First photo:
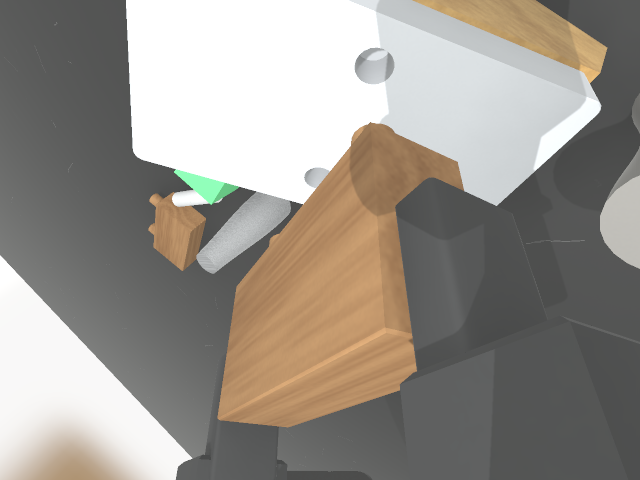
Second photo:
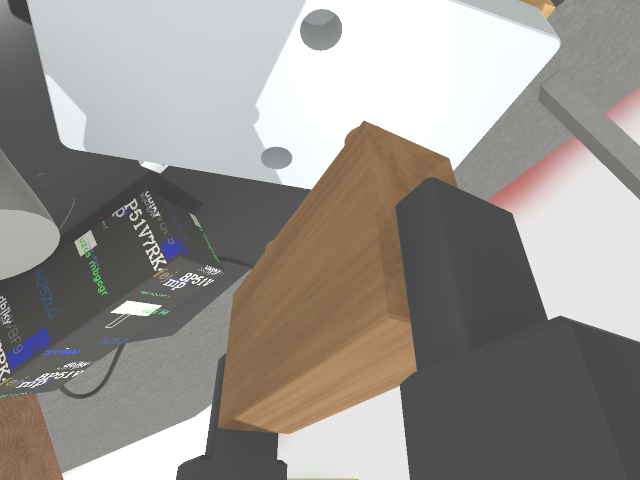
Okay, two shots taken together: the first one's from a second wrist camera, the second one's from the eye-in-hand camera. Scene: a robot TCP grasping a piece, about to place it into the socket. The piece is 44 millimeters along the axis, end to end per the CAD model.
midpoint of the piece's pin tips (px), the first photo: [322, 197]
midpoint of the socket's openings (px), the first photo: [342, 130]
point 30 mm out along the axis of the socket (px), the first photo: [338, 211]
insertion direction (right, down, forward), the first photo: [0.07, -0.81, 0.58]
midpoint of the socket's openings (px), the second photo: [295, 104]
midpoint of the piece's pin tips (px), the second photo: [317, 201]
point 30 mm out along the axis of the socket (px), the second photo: [300, 191]
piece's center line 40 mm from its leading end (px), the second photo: [320, 371]
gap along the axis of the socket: 29.8 mm
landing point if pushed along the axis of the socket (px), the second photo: [310, 116]
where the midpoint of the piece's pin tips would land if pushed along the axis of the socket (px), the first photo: [329, 116]
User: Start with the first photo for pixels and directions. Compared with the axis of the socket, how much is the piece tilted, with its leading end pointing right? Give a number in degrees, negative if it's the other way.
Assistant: -3
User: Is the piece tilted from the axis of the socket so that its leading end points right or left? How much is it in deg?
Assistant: left, 3 deg
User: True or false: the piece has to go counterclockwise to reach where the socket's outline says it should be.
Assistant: True.
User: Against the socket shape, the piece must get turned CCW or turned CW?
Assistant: CCW
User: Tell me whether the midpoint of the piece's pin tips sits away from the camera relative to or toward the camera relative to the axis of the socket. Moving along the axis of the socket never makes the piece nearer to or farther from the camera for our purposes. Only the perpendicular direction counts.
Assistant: toward
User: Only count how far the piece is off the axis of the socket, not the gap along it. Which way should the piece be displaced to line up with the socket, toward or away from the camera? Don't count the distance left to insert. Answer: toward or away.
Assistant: away
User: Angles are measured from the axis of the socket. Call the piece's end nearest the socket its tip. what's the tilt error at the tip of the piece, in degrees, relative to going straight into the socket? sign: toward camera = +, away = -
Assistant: +2°
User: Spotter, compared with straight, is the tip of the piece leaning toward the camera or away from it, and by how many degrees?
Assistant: Toward the camera, 2°
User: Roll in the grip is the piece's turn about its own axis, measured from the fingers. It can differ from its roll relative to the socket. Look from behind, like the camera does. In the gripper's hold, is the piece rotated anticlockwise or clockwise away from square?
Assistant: It's rotated anticlockwise by 2 degrees.
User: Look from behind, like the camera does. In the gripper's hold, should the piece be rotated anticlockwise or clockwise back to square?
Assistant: It should be rotated clockwise by 2 degrees.
